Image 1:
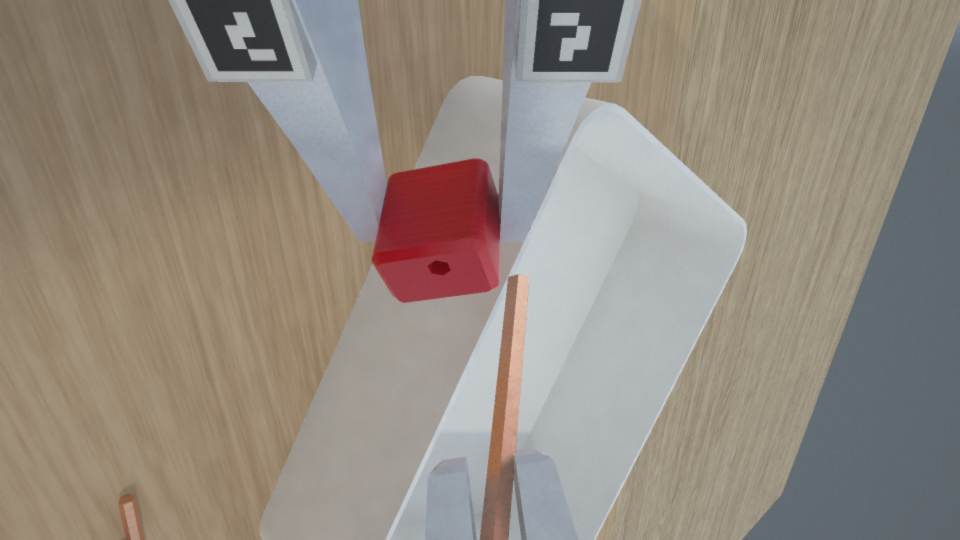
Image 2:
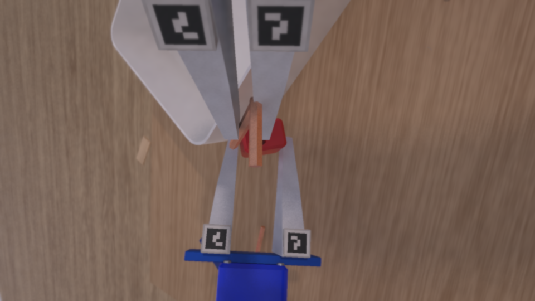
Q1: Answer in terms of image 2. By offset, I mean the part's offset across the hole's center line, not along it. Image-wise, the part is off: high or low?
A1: Low
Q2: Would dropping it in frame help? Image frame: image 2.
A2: No
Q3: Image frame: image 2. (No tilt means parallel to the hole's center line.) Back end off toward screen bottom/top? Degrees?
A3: Toward screen top, 5°
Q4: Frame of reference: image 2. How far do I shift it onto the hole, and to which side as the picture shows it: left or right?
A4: 19.6 mm to the right
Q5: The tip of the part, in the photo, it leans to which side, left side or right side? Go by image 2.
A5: left
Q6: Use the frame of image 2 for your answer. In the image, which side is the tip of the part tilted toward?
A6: Left
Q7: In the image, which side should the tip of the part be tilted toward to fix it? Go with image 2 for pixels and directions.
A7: Right
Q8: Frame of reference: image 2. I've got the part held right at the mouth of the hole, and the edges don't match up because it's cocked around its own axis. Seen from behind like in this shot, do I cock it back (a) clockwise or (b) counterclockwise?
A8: b
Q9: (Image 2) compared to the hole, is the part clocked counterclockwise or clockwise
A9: clockwise
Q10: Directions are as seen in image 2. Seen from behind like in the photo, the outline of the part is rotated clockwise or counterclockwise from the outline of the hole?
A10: clockwise
